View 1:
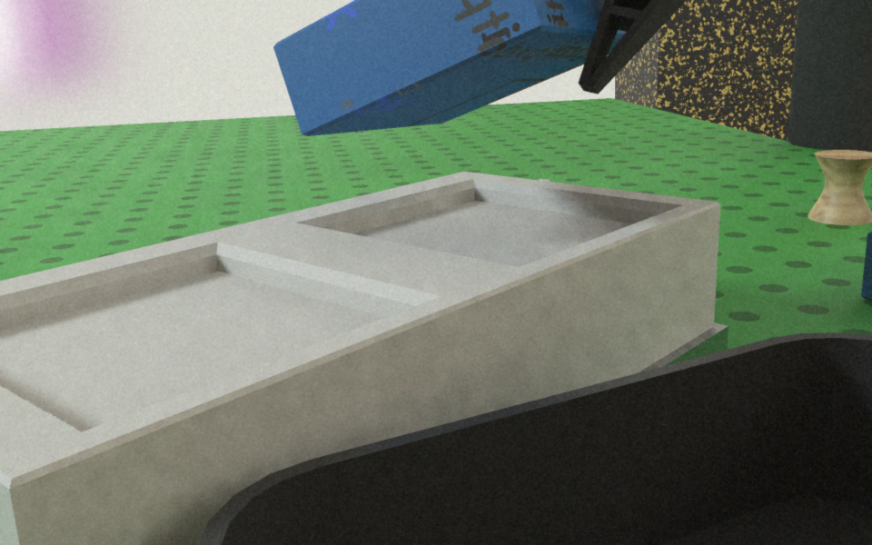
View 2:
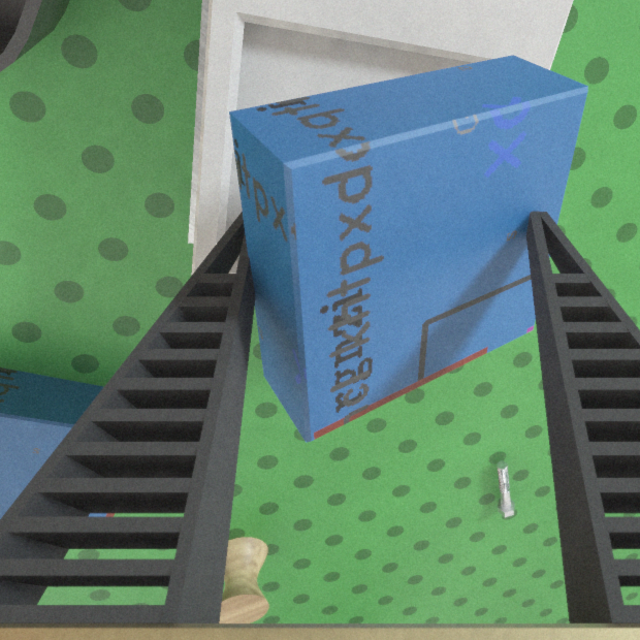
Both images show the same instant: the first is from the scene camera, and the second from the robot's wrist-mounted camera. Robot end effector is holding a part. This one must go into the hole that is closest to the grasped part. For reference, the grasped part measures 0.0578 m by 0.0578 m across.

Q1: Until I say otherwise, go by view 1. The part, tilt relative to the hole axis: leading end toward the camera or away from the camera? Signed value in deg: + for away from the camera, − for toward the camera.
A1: -14
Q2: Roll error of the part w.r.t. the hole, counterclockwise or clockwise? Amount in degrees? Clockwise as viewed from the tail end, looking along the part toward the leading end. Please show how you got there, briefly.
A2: Across its leading end, its midline runs from (382, 129) to (597, 36)
Matched to the hole, that would run from (398, 126) to (584, 36)
So it's rolled about 12° counterclockwise
Answer: counterclockwise, 12 degrees
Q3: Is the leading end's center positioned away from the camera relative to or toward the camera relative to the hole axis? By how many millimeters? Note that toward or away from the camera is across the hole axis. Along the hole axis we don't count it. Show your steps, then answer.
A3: View 1: leading end at (482, 86), hole at (491, 213)
View 2: leading end at (383, 217), hole at (357, 170)
Let g be the gap along the axis, d the offset away from view 1's camera, and s the offset to the right in view 1
s ≈ -1.6 mm
In view 1 it looks 27.9 mm out along the axis: 0.98 g + 0.22 d = 27.9
In view 2 it looks 10.7 mm out along the axis: 0.43 g + 0.89 d + 0.13 s = 10.7
Solving: g = 28.8 mm, d = -1.7 mm
Answer: toward, 1.7 mm
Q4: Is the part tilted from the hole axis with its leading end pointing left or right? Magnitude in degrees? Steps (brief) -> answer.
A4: Leading end at (482, 86)
10 mm back along its center line: (467, 42)
If it were straight, that would be at (481, 39)
The difference has a component of 13.4 px left
At about 4.61 px/mm, that's 13.4 / 4.61 = 2.9 mm
Its tail end leans asin(2.9 / 10) = 17° that way, so its leading end points right
Answer: right, 17 degrees
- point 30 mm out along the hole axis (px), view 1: (489, 80)
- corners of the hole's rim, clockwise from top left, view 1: (308, 222), (474, 180), (671, 205), (516, 262)
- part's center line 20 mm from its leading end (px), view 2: (443, 270)
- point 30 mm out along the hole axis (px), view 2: (381, 230)
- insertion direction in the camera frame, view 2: [-0.21, -0.51, 0.83]
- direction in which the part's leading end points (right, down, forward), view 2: [-0.55, -0.50, 0.67]
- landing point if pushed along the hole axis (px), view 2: (359, 161)
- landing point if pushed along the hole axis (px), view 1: (484, 215)
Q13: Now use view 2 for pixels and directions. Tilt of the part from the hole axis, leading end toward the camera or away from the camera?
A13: toward
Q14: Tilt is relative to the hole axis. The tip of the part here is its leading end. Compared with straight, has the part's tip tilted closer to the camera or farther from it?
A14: Closer to the camera.
